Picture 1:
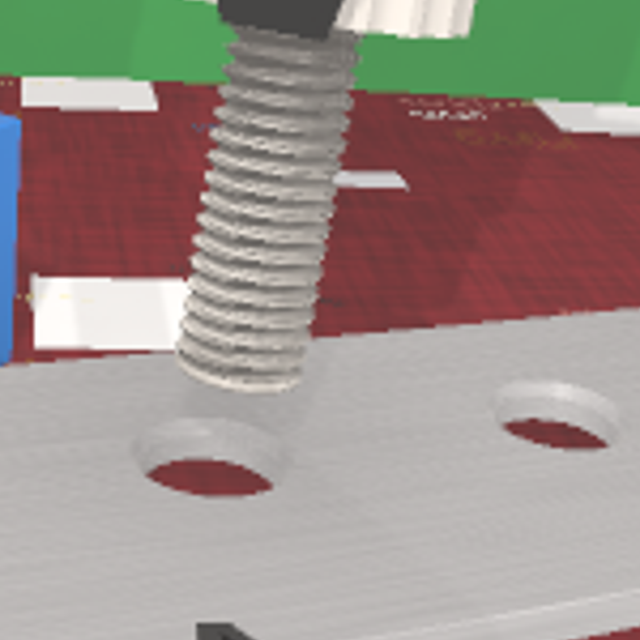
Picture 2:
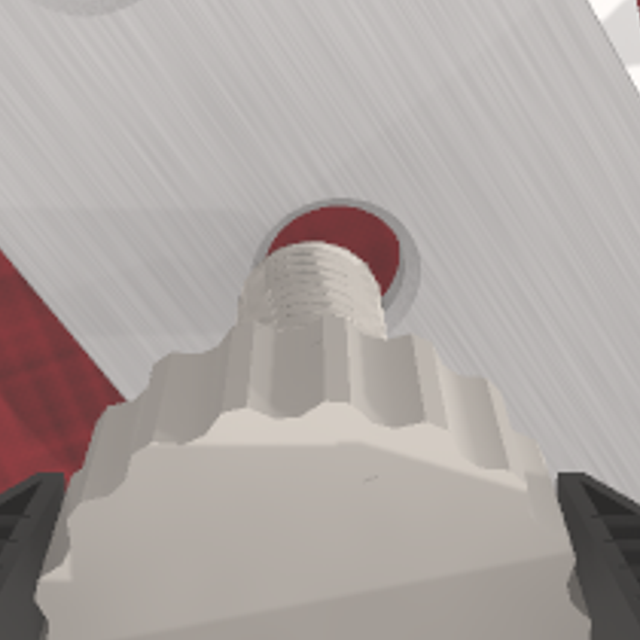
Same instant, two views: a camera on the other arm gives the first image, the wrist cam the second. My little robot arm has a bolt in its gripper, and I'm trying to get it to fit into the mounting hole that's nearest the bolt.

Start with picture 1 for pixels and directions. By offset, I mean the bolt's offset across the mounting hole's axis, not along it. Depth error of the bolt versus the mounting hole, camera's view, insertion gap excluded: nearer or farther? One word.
farther

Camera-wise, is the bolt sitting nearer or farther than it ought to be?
farther

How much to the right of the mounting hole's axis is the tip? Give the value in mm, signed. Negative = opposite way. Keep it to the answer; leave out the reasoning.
+2

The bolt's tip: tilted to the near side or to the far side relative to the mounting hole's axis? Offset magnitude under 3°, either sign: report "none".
Near side

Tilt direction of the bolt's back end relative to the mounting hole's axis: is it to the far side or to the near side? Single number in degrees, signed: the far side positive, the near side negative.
+6

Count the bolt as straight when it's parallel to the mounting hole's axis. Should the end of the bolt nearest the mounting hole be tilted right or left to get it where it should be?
right

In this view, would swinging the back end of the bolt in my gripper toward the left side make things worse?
No

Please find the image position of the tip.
(236, 371)

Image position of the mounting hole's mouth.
(211, 455)

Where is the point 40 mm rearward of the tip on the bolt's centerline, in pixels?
(283, 111)

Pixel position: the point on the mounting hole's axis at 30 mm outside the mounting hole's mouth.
(229, 271)

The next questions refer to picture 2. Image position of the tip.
(310, 306)

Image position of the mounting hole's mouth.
(336, 277)

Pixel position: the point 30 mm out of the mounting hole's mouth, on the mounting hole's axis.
(368, 383)

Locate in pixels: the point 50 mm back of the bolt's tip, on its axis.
(311, 506)

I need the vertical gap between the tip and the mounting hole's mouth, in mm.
12 mm

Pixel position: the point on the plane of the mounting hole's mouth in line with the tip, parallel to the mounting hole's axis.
(301, 268)

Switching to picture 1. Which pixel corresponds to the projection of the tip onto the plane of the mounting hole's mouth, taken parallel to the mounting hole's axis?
(229, 442)

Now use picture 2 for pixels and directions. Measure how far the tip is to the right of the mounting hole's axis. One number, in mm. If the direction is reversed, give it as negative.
-5

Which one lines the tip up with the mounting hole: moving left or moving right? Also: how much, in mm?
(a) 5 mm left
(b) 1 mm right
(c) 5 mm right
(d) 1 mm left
c
